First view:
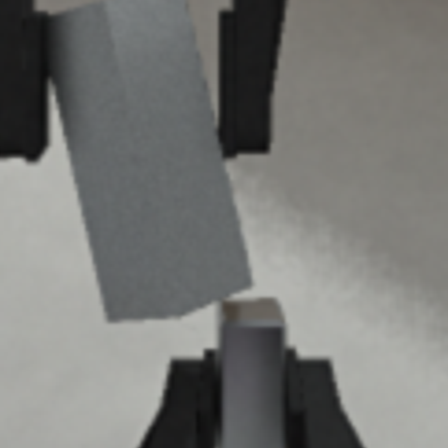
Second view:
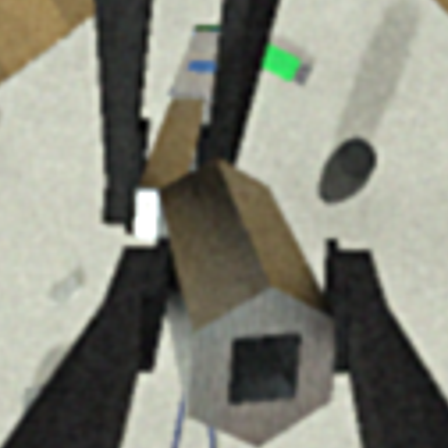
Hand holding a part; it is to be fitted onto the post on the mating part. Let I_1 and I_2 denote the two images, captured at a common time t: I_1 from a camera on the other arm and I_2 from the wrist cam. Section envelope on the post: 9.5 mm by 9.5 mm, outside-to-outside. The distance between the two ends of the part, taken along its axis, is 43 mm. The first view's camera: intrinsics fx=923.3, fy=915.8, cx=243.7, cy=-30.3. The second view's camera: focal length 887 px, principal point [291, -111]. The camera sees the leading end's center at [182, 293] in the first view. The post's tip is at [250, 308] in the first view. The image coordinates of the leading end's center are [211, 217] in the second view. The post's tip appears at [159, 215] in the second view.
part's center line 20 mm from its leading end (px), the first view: [150, 156]
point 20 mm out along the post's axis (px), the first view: [249, 172]
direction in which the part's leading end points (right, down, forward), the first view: [0.24, 0.97, -0.06]
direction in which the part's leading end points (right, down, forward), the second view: [-0.26, -0.12, 0.96]
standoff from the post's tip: 2.9 mm
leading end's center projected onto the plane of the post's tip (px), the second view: [212, 211]
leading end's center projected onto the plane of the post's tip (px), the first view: [182, 313]
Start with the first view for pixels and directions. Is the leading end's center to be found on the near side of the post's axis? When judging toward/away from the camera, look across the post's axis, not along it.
yes
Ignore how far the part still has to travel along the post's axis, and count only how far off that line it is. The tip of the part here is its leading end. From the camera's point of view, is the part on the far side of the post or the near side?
The near side
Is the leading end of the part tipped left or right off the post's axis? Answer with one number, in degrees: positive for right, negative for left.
13.1
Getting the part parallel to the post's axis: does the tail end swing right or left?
right
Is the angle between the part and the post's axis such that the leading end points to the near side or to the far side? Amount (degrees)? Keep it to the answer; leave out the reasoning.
near side, 5.2°
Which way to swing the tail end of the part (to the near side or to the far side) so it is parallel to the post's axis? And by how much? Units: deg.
near side, 5.2°
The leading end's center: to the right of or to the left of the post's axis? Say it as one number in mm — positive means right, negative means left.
-9.7
